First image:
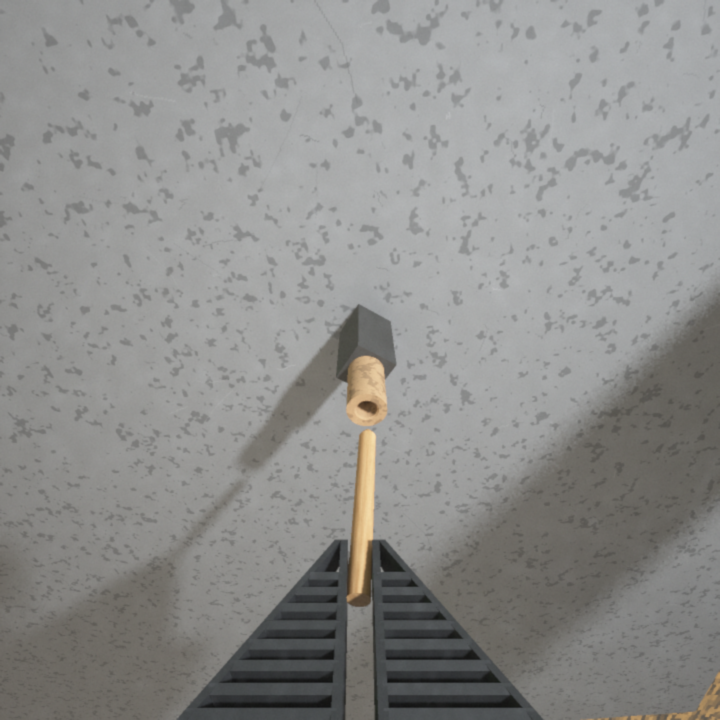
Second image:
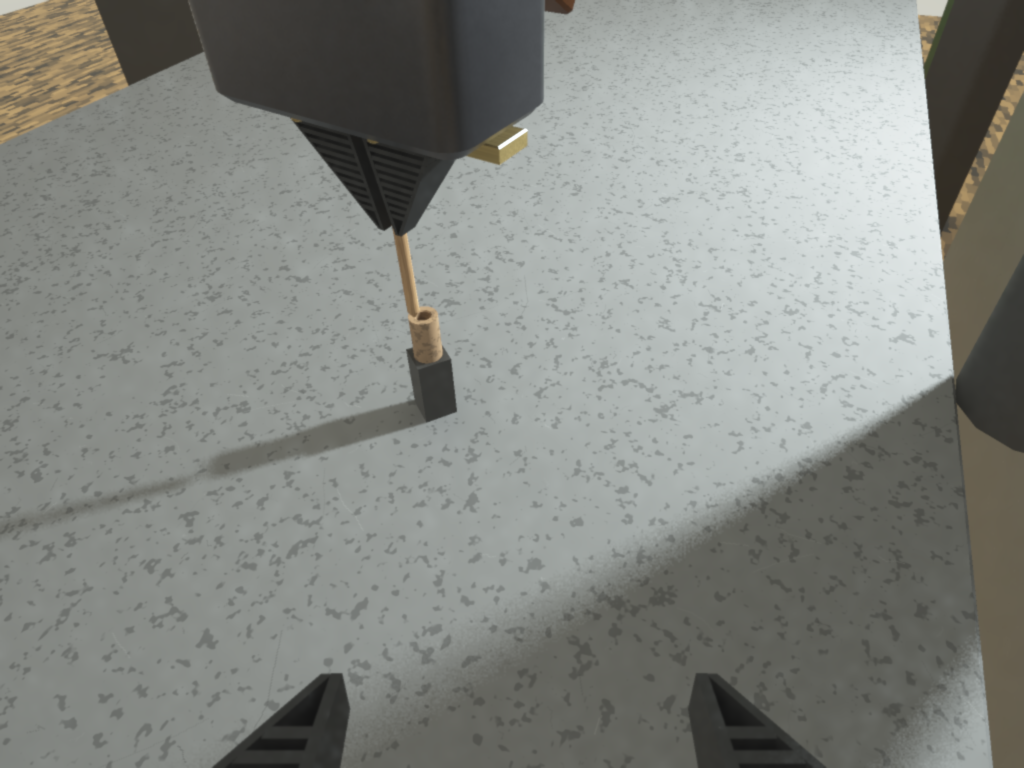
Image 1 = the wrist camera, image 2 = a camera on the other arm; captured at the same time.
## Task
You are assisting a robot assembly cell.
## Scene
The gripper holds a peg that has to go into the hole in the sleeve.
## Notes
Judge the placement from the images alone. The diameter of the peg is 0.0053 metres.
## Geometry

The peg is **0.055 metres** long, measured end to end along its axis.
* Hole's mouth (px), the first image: (366, 410)
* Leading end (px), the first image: (367, 430)
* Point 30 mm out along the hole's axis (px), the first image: (368, 483)
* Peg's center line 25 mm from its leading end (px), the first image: (364, 490)
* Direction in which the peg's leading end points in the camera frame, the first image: [0.05, -0.51, 0.86]
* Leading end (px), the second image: (414, 316)
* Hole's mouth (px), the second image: (422, 315)
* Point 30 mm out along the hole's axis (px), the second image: (414, 257)
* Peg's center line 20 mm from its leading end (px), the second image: (407, 276)
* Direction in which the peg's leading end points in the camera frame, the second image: [0.05, 0.77, 0.64]
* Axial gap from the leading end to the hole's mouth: 0.003 m
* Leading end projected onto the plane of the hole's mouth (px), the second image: (415, 322)
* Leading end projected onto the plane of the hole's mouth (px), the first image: (367, 423)

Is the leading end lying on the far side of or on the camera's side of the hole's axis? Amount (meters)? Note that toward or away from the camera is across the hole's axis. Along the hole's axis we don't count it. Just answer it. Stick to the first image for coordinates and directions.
0.006 m to the far side

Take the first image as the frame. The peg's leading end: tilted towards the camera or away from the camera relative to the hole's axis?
Away

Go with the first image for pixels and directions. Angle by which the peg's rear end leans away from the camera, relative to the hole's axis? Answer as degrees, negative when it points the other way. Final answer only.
-2

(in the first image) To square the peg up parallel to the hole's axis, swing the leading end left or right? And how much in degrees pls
3° left

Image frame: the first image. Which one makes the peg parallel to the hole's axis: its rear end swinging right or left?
Right

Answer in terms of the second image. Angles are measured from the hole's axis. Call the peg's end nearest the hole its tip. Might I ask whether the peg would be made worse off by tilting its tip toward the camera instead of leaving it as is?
Yes

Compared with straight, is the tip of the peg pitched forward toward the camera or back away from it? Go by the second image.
The tip is pitched forward toward the camera.
